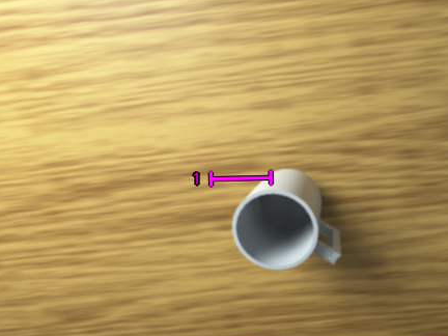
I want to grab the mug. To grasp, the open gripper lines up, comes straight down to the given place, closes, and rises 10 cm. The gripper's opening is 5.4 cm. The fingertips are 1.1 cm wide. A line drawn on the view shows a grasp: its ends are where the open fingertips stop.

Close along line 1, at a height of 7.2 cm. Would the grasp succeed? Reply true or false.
false
